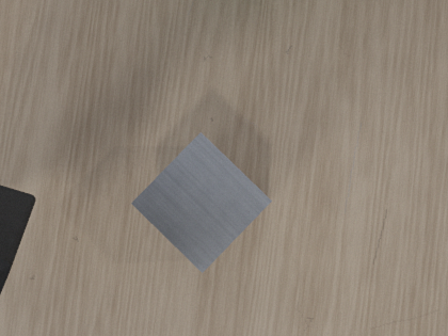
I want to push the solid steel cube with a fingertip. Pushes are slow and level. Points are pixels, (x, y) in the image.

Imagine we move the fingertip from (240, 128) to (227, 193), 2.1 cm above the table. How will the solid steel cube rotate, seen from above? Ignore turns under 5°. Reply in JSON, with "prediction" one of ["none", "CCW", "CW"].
{"prediction": "CW"}

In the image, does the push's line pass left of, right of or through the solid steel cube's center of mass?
Right of it

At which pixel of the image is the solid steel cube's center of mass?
(208, 202)
